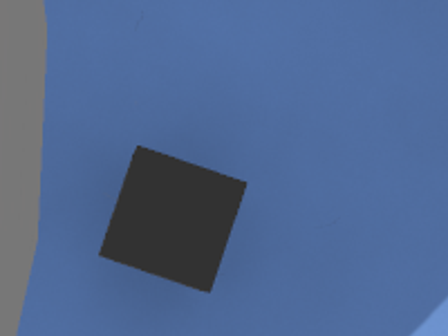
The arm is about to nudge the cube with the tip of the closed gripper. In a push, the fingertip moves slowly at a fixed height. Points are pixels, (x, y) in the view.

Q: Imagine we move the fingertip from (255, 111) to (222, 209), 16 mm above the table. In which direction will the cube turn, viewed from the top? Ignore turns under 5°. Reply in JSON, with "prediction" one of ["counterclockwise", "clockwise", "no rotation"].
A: {"prediction": "clockwise"}
